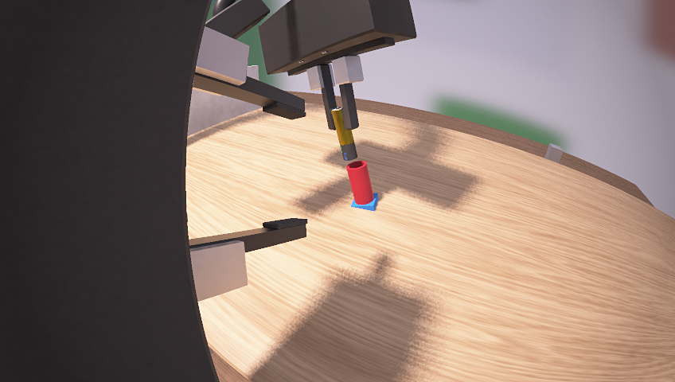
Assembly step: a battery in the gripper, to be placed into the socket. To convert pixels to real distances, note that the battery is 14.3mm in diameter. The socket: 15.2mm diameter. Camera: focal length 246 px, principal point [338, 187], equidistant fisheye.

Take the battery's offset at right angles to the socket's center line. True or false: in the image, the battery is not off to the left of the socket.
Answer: False
